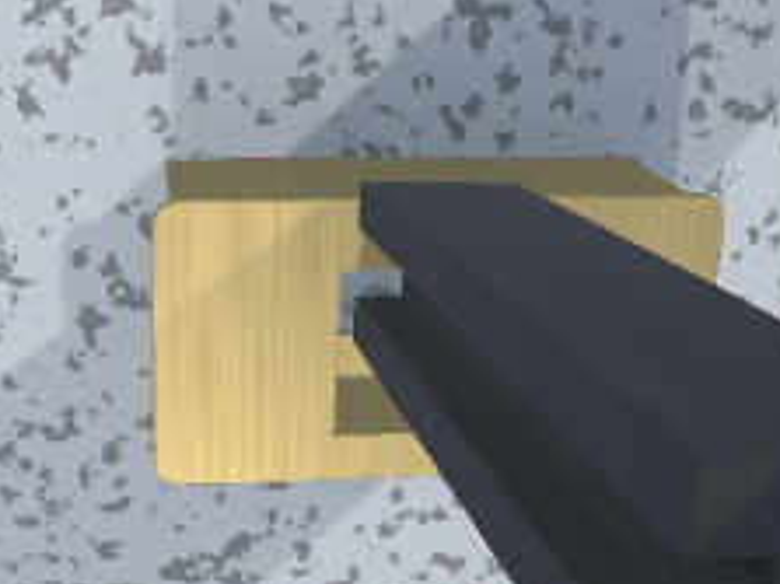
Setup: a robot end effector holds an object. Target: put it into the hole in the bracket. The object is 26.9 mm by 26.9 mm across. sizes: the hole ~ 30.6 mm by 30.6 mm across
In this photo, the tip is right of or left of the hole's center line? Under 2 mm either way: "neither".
neither
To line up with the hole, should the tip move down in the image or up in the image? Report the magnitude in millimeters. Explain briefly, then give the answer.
Tip at (435, 262), hole at (424, 353)
Gap along the axis ≈ 2.5 mm
Pushed straight in, it lands at (432, 257)
Its miss has a component of 95.6 px up in the image
Scale that way ≈ 5.54 px/mm
Offset = 95.6 / 5.54 = 17.3 mm
=> Down, 17.3 mm
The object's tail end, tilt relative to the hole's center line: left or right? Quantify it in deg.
Right, 1°
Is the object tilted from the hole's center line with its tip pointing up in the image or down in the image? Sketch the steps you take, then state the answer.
Tip at (435, 262)
50 mm back along its center line: (536, 350)
If it were straight, that would be at (528, 381)
The difference has a component of 30.1 px up in the image
At about 7.29 px/mm, that's 30.1 / 7.29 = 4.1 mm
Its tail end leans asin(4.1 / 50) = 5° that way, so its tip points down in the image
=> Down
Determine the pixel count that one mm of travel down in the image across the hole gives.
5.4
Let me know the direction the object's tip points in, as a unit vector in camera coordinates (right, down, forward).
[-0.05, -0.18, 0.98]
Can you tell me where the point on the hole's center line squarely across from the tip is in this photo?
(427, 358)
